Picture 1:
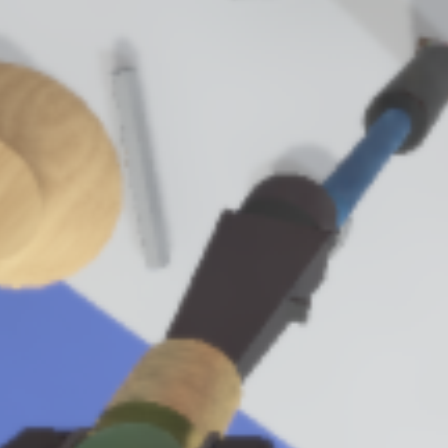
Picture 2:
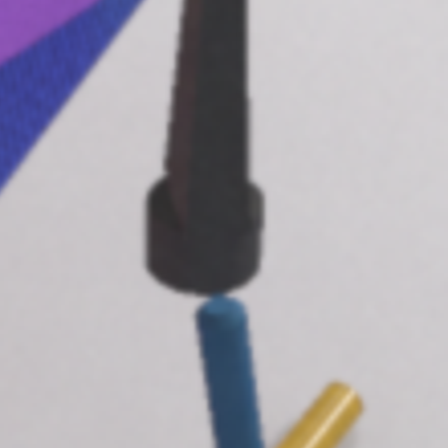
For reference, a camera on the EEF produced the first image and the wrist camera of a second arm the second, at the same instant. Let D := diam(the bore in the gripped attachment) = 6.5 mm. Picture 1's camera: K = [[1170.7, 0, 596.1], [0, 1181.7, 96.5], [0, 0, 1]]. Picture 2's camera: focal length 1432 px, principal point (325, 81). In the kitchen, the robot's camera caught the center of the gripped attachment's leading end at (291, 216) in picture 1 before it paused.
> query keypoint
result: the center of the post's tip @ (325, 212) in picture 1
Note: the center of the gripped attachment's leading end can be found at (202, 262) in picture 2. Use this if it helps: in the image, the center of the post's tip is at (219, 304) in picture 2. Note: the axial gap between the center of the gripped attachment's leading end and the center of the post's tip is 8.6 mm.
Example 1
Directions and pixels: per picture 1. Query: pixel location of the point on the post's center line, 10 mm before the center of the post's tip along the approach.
(308, 233)
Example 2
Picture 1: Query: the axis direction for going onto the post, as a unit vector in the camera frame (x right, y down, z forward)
[-0.01, -0.18, 0.98]
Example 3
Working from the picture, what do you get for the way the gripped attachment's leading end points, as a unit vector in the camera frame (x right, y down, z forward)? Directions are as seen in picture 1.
[0.02, -0.33, 0.94]
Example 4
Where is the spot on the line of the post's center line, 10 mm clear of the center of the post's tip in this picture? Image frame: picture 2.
(209, 234)
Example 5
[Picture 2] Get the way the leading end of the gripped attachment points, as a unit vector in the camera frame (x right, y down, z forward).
[-0.08, 0.88, 0.48]
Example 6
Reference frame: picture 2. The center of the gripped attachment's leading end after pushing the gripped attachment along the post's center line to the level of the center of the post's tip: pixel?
(211, 323)
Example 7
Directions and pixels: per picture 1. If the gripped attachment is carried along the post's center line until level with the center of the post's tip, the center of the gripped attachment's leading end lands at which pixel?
(307, 199)
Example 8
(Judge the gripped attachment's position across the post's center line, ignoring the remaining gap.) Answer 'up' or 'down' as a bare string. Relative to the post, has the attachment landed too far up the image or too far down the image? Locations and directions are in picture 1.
up
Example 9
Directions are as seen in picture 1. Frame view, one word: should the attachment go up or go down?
down
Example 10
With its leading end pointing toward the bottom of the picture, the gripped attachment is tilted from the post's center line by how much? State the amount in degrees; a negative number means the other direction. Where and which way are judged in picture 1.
-9
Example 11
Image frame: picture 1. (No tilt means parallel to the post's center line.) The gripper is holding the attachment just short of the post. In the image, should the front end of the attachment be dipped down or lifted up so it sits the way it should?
down
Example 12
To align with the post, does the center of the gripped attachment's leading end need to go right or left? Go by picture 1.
Right
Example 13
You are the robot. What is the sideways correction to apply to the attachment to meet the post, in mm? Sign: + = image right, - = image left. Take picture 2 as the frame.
+1.1 mm
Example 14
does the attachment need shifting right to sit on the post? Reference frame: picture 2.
yes
